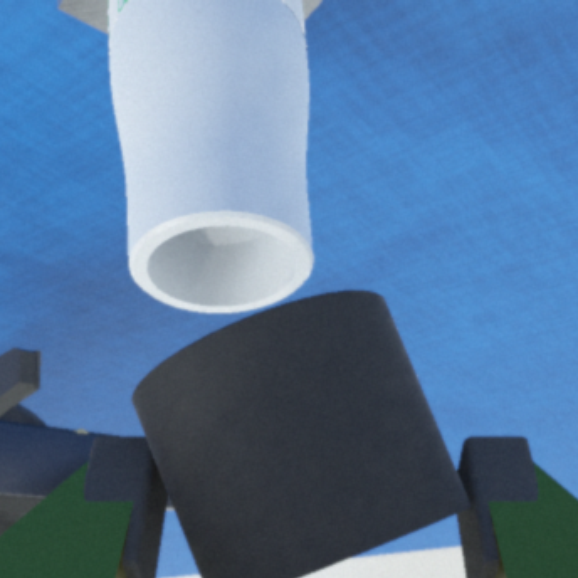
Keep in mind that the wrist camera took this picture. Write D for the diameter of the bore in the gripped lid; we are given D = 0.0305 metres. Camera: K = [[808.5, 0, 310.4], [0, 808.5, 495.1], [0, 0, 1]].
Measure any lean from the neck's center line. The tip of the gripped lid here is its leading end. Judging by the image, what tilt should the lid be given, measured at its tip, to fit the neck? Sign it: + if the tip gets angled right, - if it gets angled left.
18°
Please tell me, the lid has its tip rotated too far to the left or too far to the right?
Too far to the left.
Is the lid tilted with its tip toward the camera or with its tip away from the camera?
It's tilted 10° with its tip toward the camera.
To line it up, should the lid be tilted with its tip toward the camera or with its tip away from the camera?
Tilt it 10° with its tip away from the camera.
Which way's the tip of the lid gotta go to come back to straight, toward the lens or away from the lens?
Away
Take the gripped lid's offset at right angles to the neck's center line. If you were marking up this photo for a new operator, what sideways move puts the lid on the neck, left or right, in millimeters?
Left, 4.4 mm
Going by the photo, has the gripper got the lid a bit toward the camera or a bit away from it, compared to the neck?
A bit toward the camera, 19.7 mm.
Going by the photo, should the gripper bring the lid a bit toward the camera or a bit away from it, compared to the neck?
A bit away from the camera, 19.7 mm.
